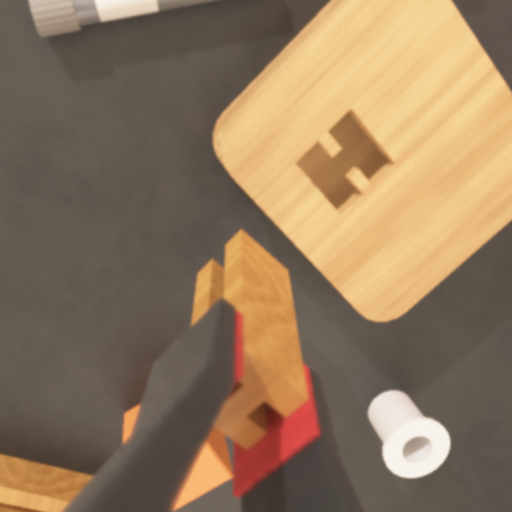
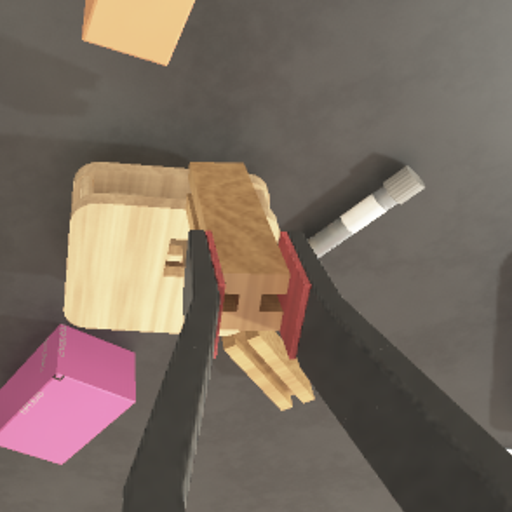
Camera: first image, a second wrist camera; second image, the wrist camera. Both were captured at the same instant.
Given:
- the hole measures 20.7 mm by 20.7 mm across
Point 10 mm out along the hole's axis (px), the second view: (194, 278)
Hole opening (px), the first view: (346, 163)
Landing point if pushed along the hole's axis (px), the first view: (240, 266)
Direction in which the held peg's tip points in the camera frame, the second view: [-0.02, -0.47, 0.88]
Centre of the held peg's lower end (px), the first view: (242, 272)
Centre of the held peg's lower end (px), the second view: (214, 186)
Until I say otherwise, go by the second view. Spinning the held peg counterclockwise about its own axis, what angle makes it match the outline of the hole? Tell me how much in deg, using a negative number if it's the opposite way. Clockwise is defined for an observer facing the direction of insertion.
-4
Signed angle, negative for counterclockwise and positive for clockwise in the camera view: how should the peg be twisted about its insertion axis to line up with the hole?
4°
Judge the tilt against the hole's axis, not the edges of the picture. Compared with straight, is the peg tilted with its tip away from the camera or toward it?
It's tilted with its tip away from the camera.
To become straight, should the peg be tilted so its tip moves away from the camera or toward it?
It should be tilted so its tip moves toward the camera.
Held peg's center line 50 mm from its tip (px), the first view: (244, 366)
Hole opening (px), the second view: (192, 259)
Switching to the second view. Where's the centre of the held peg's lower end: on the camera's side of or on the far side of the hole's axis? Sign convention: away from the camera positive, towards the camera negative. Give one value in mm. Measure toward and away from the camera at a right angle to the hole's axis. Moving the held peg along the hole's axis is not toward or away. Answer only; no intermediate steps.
-40.1
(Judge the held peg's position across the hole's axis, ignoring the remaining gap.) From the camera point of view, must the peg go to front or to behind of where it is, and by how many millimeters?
To behind, 40.1 mm
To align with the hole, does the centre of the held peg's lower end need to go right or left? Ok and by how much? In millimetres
Left, 12.0 mm
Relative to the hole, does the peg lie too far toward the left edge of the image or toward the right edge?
It lies too far toward the right edge.
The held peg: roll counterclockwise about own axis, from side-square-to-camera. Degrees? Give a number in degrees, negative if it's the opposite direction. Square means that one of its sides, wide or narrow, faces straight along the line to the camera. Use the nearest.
-20
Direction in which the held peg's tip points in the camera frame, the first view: [0.00, -0.54, 0.84]
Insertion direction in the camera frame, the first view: [-0.13, -0.42, 0.90]
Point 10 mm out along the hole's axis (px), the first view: (356, 169)
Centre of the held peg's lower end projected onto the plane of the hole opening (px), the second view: (212, 176)
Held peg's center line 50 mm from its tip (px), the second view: (240, 272)
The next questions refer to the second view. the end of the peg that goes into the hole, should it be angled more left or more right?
right
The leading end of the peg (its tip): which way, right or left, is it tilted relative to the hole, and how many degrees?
Left, 3°
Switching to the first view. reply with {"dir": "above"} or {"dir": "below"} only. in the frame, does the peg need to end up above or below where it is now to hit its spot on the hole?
{"dir": "above"}
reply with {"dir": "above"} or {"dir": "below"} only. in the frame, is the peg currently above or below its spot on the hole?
{"dir": "below"}
